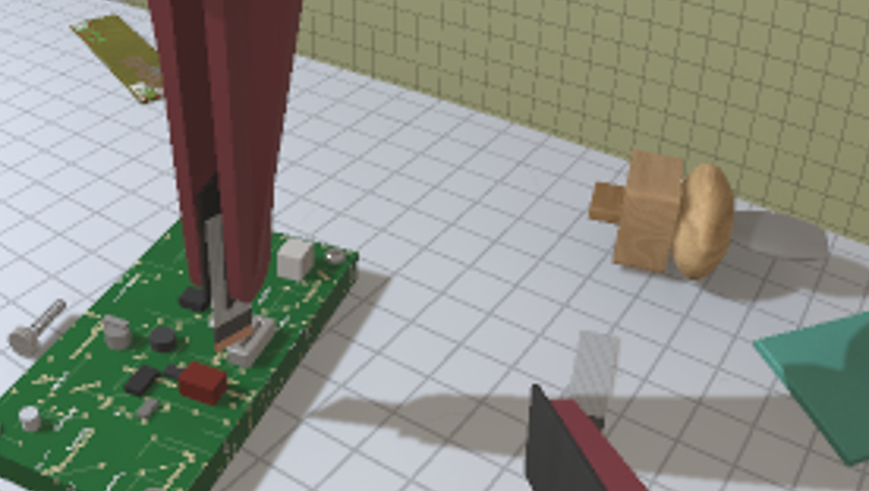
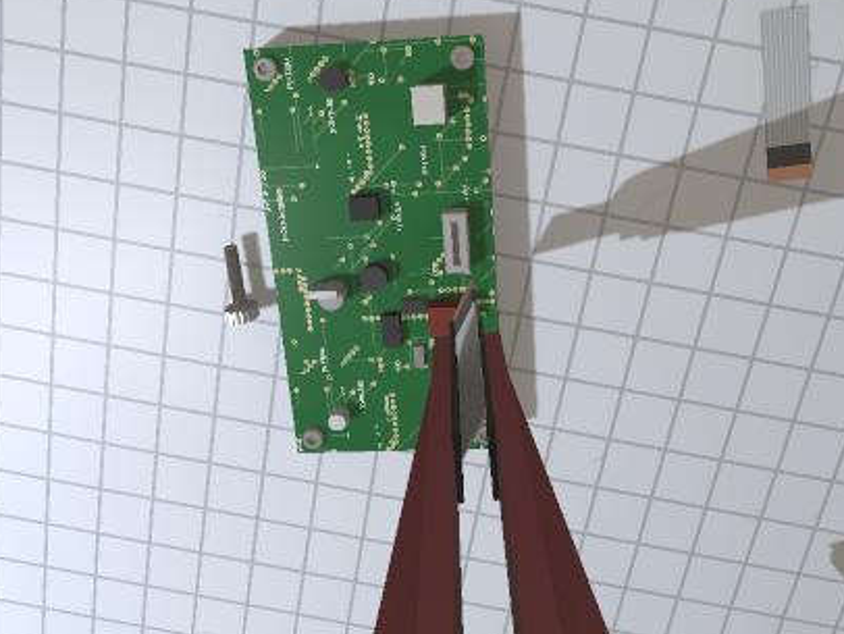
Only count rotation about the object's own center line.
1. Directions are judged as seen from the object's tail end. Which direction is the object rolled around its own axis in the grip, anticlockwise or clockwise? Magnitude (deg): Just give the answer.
clockwise, 27°

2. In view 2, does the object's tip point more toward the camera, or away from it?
away

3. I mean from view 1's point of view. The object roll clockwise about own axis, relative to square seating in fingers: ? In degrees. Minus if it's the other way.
27
